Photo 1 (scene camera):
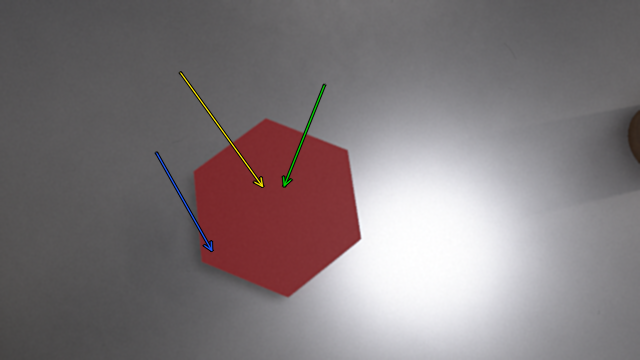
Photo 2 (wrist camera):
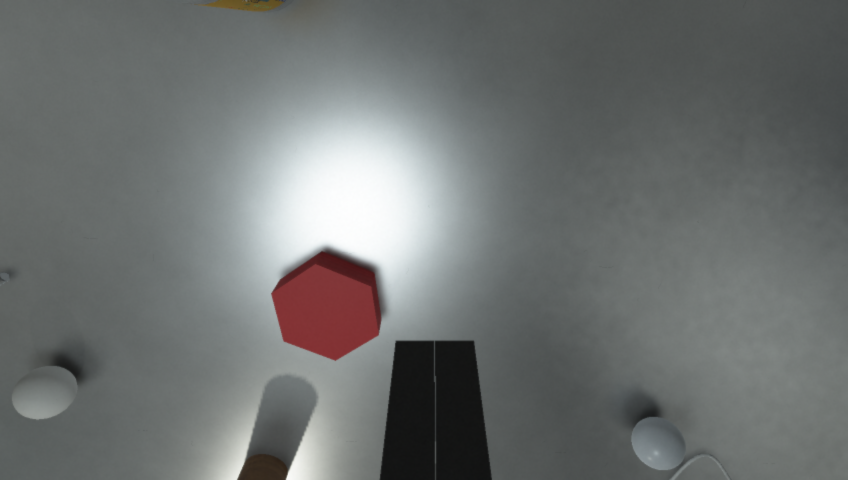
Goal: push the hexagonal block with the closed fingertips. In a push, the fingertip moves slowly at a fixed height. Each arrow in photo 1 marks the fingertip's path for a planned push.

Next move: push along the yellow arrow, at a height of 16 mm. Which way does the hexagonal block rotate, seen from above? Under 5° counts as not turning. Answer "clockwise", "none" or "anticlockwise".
none
